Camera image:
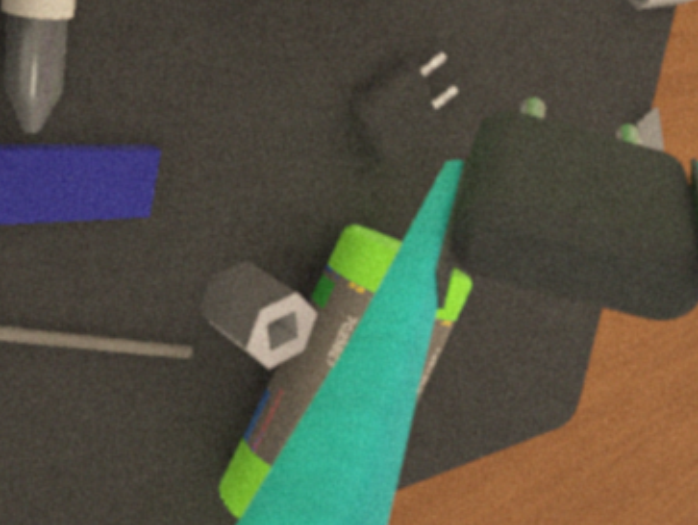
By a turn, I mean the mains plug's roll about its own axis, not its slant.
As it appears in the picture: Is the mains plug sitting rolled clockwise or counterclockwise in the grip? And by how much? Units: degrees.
17 degrees clockwise
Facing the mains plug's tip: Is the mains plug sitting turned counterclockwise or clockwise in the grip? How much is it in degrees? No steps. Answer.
17 degrees counterclockwise
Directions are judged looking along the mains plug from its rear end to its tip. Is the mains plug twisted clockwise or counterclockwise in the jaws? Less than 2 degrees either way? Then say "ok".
clockwise
